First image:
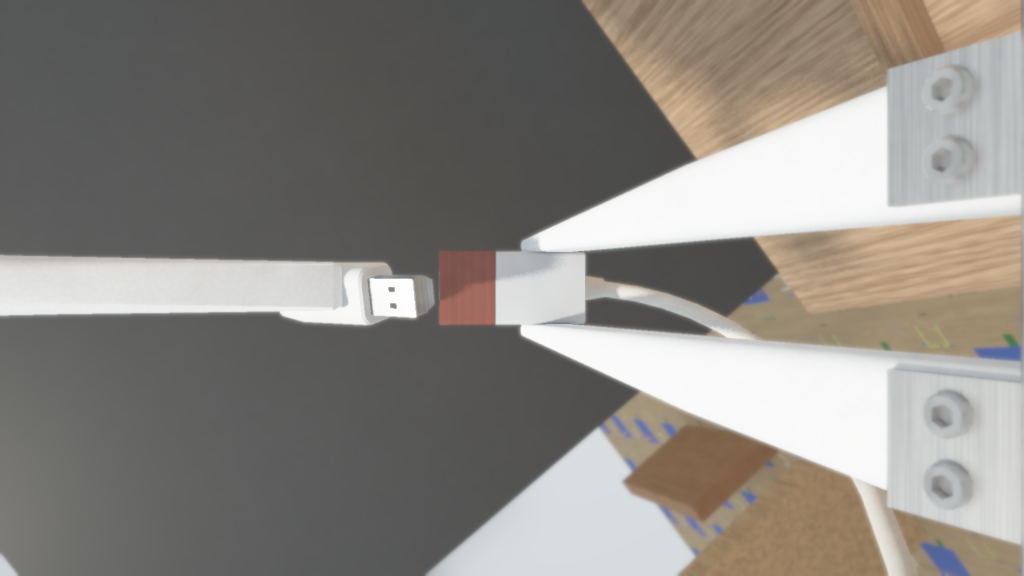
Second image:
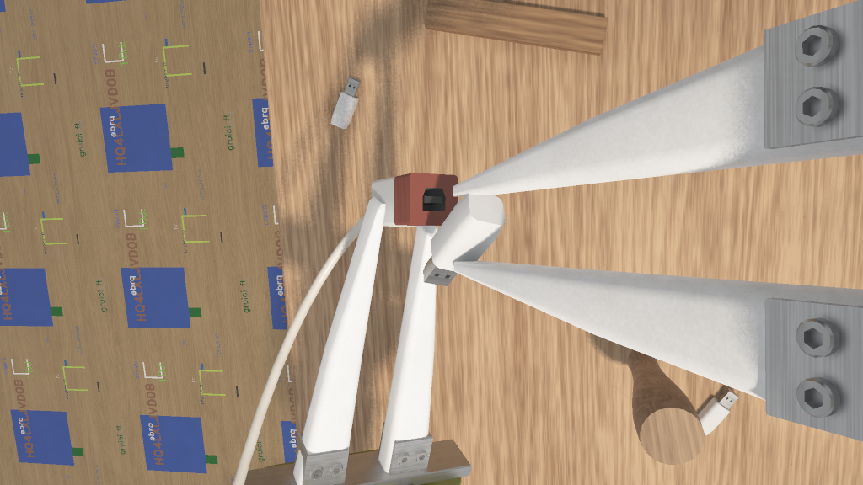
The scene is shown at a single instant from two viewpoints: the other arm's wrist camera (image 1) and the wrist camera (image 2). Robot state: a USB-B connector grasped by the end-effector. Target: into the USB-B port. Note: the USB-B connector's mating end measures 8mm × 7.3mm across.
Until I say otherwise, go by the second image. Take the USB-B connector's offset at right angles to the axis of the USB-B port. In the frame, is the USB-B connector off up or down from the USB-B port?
down
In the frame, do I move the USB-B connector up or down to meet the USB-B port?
up
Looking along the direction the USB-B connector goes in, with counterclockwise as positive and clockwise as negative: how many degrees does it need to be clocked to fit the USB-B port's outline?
12°
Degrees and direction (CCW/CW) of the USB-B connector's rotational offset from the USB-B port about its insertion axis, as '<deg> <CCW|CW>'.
12 CW
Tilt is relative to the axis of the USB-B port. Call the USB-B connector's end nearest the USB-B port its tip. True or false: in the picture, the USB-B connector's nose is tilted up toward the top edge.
False
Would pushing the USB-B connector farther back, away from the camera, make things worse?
No
